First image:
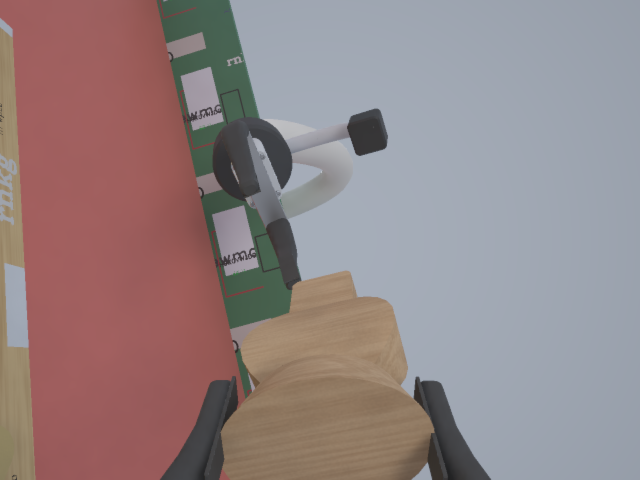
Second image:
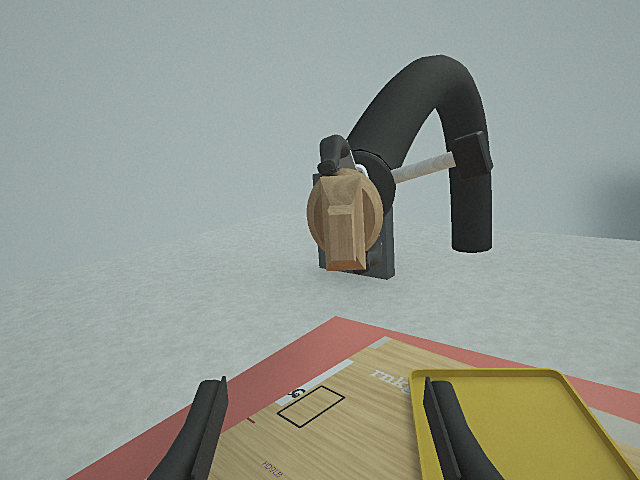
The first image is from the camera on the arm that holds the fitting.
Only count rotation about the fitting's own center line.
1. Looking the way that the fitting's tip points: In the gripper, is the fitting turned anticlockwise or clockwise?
Anticlockwise
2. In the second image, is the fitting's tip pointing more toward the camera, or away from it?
Toward
